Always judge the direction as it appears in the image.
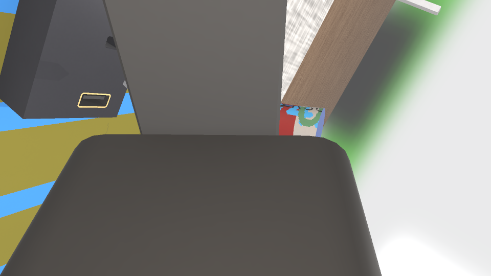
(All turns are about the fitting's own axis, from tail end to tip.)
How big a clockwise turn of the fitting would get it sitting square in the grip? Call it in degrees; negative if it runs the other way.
26
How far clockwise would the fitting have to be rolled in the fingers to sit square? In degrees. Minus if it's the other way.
26
